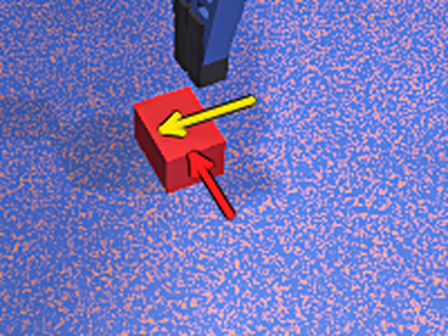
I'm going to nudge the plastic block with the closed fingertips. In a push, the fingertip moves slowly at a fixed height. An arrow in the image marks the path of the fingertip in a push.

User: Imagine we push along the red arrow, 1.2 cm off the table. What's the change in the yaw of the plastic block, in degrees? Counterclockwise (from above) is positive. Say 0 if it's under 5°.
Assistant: 0
